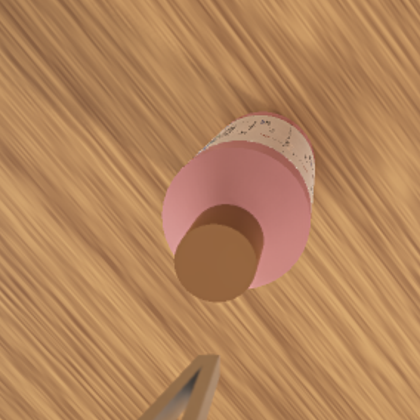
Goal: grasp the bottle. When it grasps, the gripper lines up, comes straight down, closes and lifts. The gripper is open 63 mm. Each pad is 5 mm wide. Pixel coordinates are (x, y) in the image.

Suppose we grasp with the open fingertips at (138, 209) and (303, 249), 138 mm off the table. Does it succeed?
Yes
